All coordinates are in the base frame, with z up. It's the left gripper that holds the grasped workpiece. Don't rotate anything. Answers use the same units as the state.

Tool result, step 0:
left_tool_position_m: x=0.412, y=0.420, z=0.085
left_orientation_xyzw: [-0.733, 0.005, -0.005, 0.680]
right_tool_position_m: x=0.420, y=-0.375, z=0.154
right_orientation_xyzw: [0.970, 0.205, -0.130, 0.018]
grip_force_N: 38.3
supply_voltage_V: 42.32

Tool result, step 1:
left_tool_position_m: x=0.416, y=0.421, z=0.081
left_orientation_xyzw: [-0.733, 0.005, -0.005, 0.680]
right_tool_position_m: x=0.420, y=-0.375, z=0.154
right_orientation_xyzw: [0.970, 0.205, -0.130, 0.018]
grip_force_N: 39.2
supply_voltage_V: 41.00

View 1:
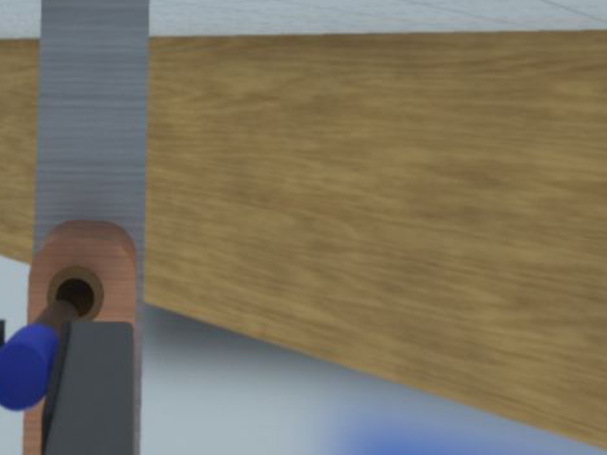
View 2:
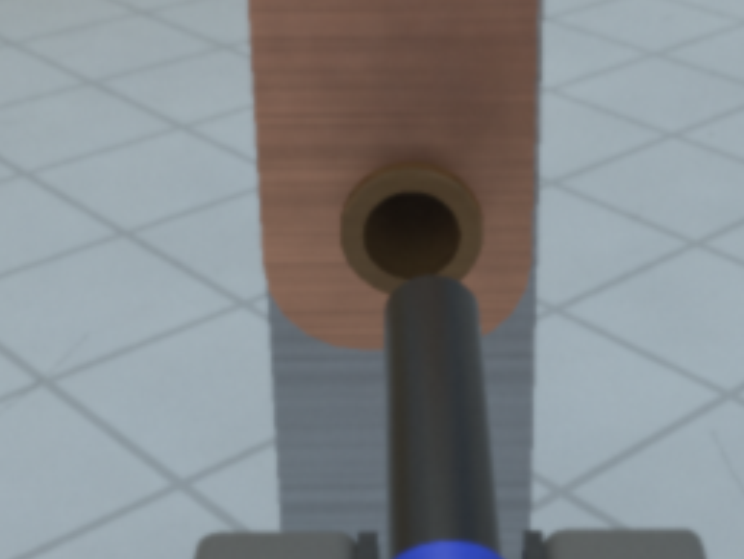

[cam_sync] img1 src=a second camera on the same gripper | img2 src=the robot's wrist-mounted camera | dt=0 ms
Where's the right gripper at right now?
x=0.420, y=-0.375, z=0.154
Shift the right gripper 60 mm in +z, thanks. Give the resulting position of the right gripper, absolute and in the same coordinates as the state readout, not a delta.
x=0.420, y=-0.375, z=0.214
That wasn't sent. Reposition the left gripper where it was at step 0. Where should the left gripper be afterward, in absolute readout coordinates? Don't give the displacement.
x=0.412, y=0.420, z=0.085
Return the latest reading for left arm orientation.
[-0.733, 0.005, -0.005, 0.680]
